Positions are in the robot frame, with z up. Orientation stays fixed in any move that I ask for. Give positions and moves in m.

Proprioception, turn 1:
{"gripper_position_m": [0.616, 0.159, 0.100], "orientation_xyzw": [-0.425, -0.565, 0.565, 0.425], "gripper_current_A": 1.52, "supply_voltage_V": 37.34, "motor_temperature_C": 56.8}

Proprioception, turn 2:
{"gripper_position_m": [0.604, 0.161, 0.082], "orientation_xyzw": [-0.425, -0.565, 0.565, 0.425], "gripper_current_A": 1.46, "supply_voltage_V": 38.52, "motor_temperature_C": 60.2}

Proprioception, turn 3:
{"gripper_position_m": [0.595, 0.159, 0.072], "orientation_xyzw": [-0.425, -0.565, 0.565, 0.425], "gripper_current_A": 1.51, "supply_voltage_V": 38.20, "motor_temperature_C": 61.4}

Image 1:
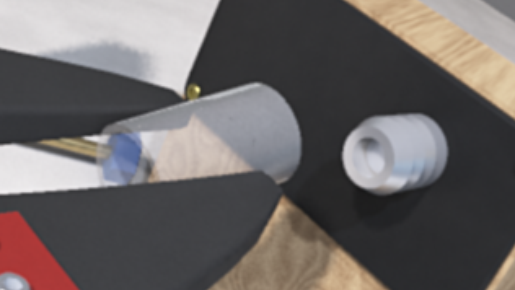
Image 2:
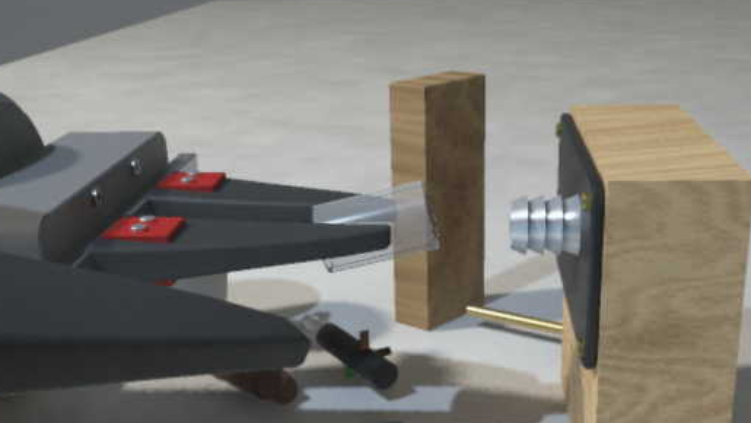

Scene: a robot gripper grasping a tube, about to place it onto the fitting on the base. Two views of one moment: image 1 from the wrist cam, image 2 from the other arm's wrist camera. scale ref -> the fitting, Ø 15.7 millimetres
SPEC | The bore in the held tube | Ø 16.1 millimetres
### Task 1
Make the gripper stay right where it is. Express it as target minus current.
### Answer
[0.000, 0.000, 0.000]

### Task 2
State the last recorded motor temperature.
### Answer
61.4 C

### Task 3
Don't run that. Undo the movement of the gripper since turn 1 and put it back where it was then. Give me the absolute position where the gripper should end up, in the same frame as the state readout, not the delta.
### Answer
[0.616, 0.159, 0.100]
